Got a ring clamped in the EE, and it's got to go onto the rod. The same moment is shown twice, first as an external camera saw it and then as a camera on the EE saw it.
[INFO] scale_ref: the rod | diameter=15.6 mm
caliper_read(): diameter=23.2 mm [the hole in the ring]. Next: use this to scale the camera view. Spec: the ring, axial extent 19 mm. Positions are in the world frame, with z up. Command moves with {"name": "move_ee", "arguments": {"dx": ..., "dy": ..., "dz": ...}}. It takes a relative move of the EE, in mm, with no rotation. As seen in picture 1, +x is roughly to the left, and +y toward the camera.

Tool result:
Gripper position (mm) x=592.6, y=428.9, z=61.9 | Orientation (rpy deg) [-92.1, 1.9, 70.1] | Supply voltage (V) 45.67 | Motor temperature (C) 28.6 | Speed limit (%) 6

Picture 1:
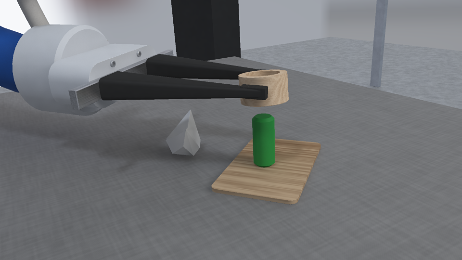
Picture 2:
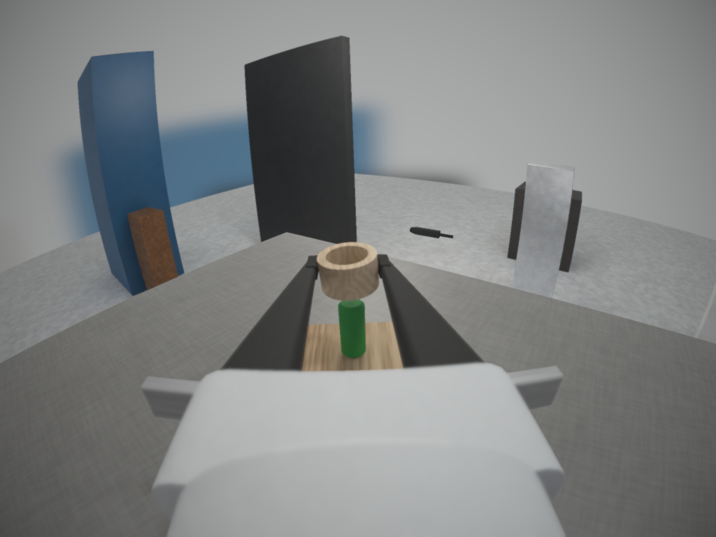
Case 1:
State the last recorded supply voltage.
45.67 V
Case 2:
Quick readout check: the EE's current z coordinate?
61.9 mm
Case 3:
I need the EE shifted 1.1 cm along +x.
{"name": "move_ee", "arguments": {"dx": 11.0, "dy": 0.0, "dz": 0.0}}
